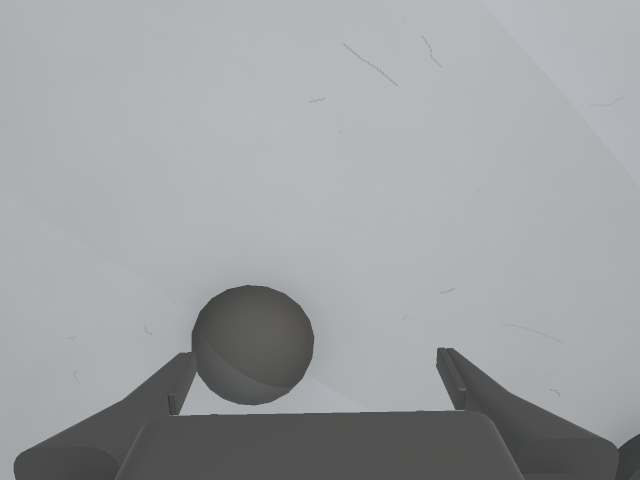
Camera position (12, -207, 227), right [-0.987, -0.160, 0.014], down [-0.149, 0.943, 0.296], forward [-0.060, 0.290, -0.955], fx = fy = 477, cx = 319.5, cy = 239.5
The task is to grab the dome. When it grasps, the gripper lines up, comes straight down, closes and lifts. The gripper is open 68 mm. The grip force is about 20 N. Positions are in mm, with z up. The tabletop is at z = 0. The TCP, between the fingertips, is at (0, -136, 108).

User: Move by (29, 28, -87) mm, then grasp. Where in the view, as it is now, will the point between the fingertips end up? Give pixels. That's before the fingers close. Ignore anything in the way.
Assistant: (246, 304)

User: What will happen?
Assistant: The fingers miss it, and close on air.
